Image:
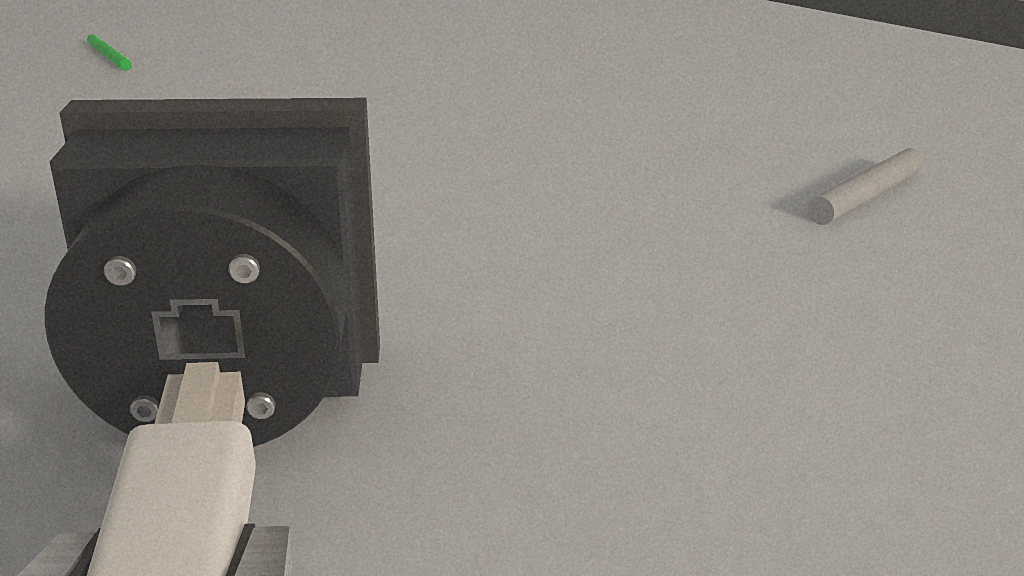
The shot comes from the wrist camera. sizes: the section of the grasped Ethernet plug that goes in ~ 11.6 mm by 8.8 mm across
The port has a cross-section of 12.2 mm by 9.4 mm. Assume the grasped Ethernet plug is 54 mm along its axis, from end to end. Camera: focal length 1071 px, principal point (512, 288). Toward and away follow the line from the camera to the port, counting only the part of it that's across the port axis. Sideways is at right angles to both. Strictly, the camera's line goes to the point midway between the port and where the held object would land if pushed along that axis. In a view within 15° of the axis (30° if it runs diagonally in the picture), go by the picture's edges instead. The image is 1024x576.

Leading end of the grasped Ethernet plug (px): (207, 387)
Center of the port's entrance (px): (199, 334)
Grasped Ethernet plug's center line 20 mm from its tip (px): (188, 472)
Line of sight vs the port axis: 33°
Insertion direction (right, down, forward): [-0.06, -0.48, 0.88]
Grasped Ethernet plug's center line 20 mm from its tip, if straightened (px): (181, 462)
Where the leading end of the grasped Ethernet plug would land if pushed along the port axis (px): (215, 363)
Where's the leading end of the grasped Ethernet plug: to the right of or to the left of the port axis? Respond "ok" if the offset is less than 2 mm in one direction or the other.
Right
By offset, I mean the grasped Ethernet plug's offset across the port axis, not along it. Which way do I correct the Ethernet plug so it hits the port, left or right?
left
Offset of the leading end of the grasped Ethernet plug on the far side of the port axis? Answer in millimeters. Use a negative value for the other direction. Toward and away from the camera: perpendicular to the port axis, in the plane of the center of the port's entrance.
4.5
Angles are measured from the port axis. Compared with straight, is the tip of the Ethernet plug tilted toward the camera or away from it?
The tip is tilted 4° toward the camera.
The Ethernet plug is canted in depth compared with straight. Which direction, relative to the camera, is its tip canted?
Toward the camera
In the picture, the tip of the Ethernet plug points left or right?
left
